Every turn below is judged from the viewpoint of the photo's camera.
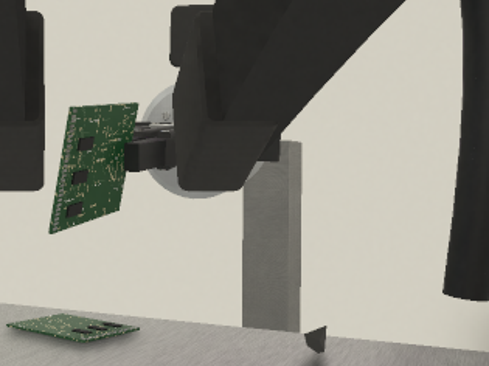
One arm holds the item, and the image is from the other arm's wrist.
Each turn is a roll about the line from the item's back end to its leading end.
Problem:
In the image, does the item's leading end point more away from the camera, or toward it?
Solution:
Toward

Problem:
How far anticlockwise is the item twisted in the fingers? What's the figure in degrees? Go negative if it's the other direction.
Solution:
-10
